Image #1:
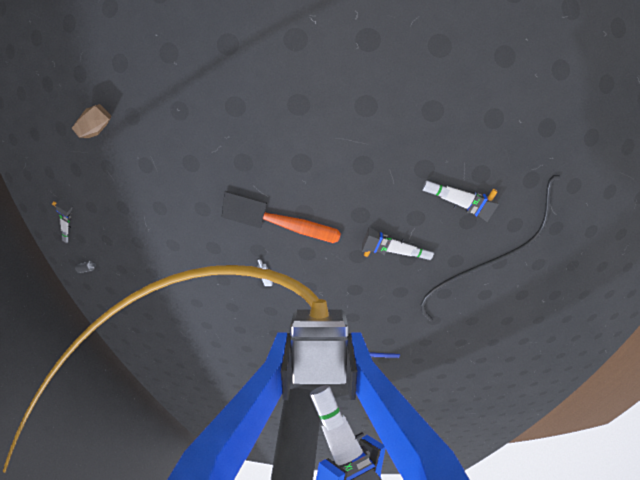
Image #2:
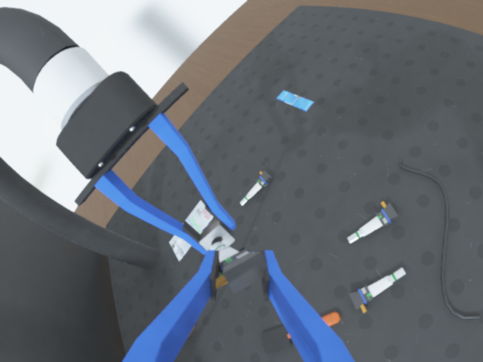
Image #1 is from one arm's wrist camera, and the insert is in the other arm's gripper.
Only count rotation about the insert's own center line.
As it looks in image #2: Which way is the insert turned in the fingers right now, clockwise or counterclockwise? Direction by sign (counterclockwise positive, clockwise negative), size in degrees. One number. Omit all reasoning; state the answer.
26
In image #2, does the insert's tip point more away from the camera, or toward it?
away
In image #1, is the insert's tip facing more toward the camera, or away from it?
toward
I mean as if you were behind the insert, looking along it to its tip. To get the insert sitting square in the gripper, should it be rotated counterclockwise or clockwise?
clockwise
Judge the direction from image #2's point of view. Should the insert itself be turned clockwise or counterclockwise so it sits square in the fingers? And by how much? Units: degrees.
clockwise, 26°
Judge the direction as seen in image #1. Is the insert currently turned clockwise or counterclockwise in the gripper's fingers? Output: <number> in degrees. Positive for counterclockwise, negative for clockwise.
-26
